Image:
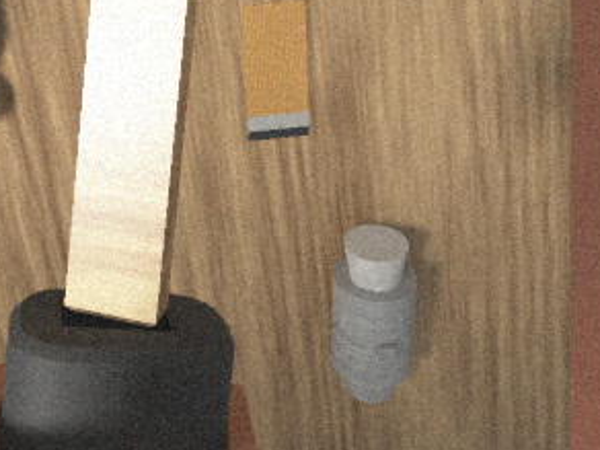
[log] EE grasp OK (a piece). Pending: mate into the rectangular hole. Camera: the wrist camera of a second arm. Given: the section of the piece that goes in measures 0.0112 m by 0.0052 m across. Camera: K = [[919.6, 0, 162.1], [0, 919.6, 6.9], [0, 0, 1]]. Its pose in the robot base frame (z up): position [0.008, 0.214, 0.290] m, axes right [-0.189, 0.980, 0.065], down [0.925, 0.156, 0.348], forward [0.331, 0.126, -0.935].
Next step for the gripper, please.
Roll the piece 21.0° counterclockwise, as seen from its rear end. Then push it straight in.

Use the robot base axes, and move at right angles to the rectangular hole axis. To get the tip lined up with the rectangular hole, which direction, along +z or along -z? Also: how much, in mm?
0 mm

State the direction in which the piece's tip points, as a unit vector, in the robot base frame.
[0.96, 0.07, 0.26]

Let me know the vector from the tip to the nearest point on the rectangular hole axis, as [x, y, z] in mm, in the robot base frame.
[0.0, 0.0, 0.1]

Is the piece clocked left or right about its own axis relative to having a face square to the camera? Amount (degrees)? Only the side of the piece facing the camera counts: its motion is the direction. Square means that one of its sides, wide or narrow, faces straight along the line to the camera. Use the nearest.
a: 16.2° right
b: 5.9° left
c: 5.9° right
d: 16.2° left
d

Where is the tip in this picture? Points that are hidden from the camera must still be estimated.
(115, 312)

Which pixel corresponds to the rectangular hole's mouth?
(115, 314)

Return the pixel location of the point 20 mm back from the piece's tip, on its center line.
(131, 147)

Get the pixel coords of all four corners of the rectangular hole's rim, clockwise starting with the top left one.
(62, 300), (166, 305), (171, 329), (61, 324)

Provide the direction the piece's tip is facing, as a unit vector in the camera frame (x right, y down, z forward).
[-0.09, 0.99, 0.08]

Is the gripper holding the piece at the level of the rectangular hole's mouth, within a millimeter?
Yes

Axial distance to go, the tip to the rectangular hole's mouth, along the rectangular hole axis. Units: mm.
0 mm

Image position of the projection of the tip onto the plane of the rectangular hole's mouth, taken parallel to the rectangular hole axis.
(115, 314)

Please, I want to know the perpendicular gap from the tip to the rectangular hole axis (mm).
0

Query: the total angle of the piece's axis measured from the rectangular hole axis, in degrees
0.5
